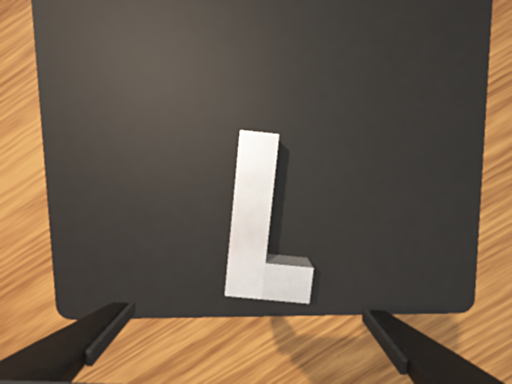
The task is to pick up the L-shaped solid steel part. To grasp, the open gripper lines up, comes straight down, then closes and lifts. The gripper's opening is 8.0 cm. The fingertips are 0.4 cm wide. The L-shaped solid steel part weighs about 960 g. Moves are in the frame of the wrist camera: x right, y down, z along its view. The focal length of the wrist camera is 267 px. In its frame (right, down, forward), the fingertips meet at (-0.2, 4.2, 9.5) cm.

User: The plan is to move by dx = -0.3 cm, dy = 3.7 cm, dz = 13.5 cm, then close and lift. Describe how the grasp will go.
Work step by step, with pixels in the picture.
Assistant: Open fingertips: (202, 283) and (295, 285)
Their height above the table: 0.9 cm
Way in: a finger hits the L-shaped solid steel part at (299, 292).
Answer: A finger hits the L-shaped solid steel part on the way in.
